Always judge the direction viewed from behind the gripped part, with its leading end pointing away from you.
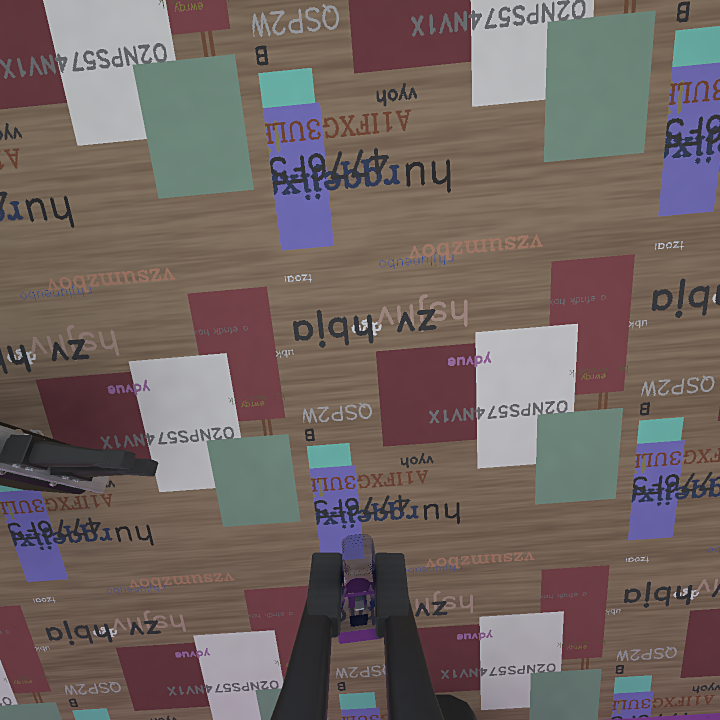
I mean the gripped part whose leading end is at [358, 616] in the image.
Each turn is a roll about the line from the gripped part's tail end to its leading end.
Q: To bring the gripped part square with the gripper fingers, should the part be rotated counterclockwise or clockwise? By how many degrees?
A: clockwise, 7 degrees

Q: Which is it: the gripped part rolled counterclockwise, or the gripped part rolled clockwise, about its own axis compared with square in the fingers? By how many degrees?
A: counterclockwise, 7 degrees
